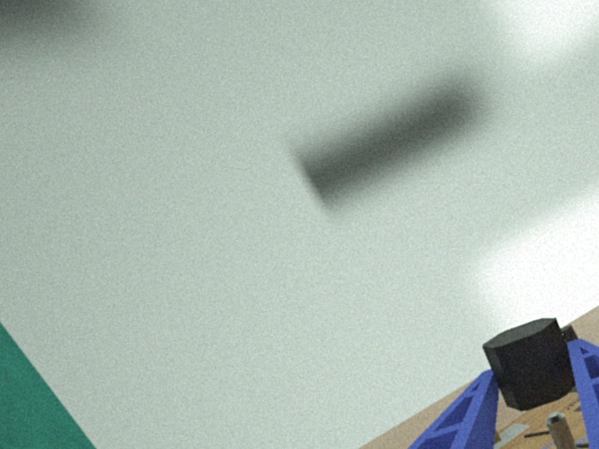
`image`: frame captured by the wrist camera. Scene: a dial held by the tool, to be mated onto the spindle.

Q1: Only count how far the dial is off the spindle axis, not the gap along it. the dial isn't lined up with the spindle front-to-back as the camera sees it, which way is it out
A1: forward, toward the camera
